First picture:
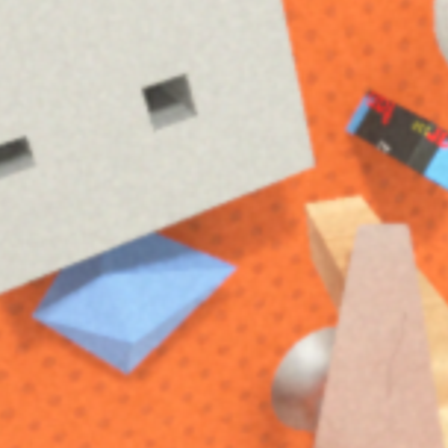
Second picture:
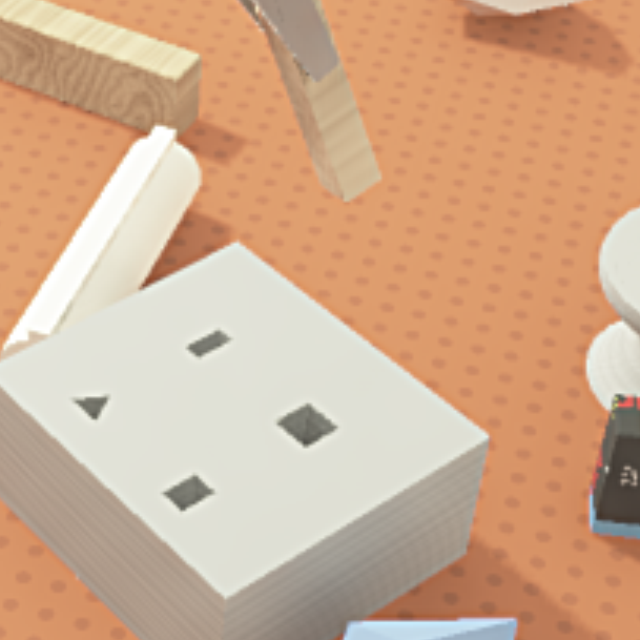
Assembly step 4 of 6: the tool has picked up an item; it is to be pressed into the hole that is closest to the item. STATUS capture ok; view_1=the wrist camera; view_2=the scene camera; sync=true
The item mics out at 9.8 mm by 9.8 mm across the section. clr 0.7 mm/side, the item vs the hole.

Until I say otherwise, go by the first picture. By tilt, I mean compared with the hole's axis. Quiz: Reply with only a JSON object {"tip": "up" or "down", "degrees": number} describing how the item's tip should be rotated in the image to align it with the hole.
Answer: {"tip": "up", "degrees": 10}
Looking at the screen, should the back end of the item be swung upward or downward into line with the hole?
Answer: downward
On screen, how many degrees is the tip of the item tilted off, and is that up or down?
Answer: 10°, down
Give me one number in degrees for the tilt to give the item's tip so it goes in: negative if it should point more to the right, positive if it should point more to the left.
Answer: +18°
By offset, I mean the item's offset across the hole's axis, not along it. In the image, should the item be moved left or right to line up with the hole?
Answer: Left
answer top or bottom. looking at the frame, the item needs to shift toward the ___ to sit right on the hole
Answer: top
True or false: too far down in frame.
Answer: True
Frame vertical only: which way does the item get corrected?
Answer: Toward the top
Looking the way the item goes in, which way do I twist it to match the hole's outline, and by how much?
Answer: Counterclockwise, 8°
